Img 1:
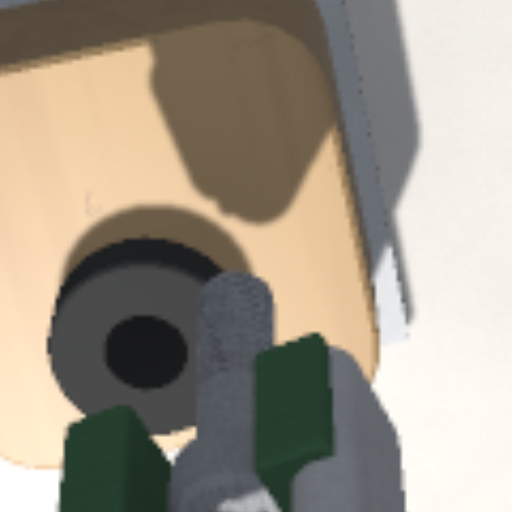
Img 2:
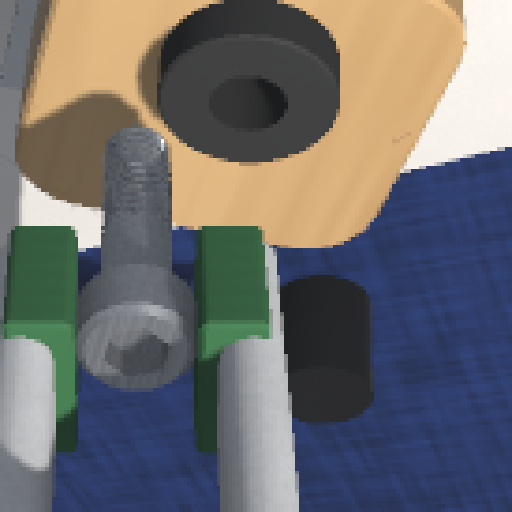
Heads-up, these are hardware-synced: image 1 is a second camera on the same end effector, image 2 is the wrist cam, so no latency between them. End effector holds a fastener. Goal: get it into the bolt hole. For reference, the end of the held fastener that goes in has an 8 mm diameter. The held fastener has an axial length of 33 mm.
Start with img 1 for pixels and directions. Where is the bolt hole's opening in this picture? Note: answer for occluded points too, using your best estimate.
(146, 352)

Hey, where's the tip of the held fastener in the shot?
(236, 299)

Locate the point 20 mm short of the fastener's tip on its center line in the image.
(236, 429)

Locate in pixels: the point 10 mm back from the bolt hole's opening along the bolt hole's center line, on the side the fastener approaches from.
(140, 398)

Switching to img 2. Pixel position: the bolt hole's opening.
(248, 104)

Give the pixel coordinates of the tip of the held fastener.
(136, 152)

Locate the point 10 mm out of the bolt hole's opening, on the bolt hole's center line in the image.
(246, 169)

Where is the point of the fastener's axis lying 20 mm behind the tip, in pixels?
(136, 266)

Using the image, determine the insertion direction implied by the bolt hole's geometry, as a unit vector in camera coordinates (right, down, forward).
[0.07, -0.79, 0.61]

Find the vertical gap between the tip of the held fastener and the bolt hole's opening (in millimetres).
5 mm

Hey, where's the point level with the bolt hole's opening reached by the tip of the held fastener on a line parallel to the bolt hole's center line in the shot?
(139, 121)

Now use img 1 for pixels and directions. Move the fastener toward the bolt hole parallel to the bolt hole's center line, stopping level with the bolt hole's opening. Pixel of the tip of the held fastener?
(237, 279)

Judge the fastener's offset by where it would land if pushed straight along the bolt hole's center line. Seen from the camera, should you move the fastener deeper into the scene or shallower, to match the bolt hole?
Deeper

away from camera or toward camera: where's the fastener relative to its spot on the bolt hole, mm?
toward camera, 10 mm

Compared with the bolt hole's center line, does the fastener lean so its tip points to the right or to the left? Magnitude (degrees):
Left, 2 degrees

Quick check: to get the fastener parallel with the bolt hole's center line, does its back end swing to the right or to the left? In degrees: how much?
Left, 2 degrees

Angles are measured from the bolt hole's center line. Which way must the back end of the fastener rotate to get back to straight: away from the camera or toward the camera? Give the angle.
Toward the camera, 11°

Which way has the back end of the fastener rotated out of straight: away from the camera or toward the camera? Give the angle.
Away from the camera, 11°

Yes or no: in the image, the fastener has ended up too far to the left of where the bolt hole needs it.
No

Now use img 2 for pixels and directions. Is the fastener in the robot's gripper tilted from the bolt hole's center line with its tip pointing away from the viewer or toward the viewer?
Away
